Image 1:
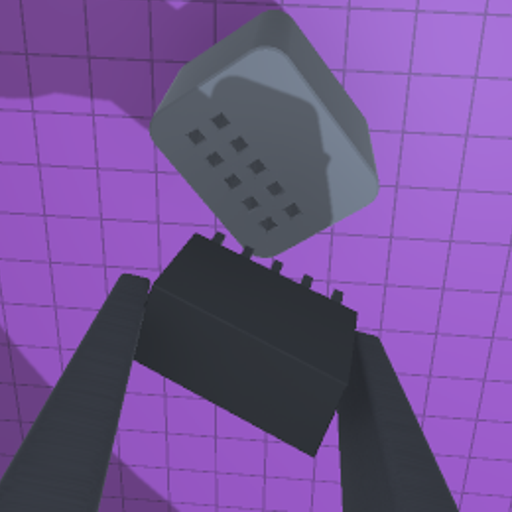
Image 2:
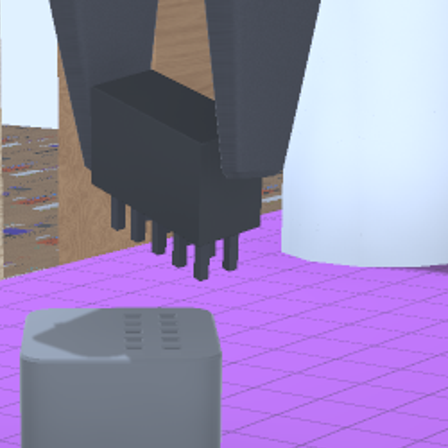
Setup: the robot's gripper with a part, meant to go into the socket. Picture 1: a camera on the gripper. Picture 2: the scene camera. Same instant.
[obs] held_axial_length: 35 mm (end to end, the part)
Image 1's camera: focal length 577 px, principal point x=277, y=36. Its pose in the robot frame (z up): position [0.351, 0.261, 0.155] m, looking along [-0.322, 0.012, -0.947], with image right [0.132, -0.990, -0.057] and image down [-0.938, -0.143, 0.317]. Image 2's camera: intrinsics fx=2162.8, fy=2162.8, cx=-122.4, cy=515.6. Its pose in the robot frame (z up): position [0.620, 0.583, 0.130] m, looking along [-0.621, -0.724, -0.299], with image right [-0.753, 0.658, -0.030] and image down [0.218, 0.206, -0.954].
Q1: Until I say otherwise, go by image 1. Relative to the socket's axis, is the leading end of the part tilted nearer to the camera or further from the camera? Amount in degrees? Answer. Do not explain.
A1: further, 12 degrees
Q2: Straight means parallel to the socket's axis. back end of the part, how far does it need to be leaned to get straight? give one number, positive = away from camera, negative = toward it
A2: +12°
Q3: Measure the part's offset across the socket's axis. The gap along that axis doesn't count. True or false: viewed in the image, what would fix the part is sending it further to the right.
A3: False
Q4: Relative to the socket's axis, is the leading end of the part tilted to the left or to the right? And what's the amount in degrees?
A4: right, 11 degrees
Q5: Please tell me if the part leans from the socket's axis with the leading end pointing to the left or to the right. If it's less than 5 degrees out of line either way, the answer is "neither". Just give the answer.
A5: right
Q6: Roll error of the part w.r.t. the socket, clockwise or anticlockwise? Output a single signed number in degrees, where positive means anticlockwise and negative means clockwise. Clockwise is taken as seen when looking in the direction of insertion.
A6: 35
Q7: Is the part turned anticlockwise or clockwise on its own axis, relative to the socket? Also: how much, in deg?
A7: anticlockwise, 35 degrees
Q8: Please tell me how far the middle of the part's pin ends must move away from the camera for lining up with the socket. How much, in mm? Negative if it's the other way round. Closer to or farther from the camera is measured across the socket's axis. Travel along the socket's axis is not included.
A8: -19.0
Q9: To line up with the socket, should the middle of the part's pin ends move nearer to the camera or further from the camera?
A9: nearer
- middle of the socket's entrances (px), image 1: x=244, y=175
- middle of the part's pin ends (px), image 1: x=271, y=279
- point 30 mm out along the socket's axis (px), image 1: x=229, y=251
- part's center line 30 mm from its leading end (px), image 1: x=238, y=354
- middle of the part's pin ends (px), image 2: x=172, y=247
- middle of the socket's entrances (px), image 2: x=151, y=331
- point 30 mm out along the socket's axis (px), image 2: x=152, y=196
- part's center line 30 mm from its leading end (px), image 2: x=175, y=125
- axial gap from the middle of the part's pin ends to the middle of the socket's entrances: 14.7 mm
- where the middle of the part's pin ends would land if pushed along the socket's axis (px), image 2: x=172, y=310
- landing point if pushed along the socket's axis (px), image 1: x=275, y=240
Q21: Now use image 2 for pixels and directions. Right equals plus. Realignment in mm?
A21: -4.6 mm
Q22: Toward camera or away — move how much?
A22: 21.3 mm toward the camera.
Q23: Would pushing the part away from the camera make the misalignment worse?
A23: Yes
